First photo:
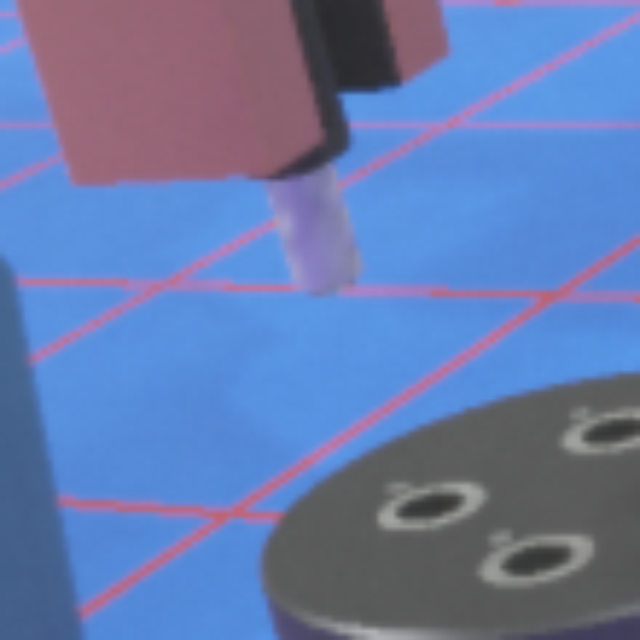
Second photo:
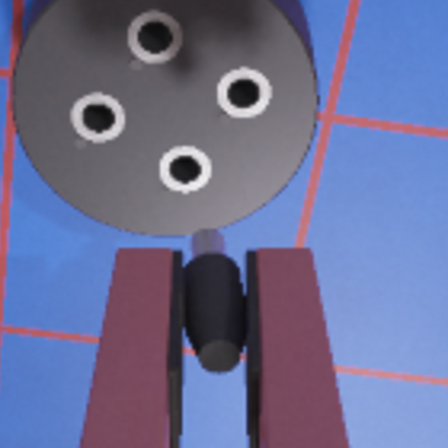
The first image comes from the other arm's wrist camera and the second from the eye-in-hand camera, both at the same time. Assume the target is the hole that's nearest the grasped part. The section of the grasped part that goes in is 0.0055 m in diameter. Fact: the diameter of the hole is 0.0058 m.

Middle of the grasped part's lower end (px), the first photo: [332, 285]
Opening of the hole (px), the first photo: [431, 506]
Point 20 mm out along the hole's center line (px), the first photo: [373, 278]
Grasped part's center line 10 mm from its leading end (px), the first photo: [297, 167]
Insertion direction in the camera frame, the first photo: [0.15, 0.91, 0.39]
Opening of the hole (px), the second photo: [185, 169]
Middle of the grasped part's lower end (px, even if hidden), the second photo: [207, 239]
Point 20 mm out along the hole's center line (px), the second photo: [182, 229]
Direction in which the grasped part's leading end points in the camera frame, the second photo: [-0.06, -0.58, 0.81]
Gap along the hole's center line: 21.0 mm
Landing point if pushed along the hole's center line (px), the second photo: [207, 175]
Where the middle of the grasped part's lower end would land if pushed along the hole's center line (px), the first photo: [394, 528]
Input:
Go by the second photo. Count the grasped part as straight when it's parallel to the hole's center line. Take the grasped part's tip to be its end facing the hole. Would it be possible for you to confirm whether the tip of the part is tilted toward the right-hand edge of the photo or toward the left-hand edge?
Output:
It is tilted toward the left-hand edge.
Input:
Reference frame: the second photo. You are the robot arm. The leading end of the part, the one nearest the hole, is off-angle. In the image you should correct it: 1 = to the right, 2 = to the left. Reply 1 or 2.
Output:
1
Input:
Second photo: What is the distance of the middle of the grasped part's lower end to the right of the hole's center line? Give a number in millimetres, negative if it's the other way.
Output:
4.0
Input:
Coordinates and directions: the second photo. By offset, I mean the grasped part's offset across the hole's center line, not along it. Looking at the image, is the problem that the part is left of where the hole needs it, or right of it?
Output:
It's right of it.
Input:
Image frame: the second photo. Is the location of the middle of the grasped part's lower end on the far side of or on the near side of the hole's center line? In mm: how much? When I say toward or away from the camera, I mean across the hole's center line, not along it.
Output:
1.2 mm to the far side
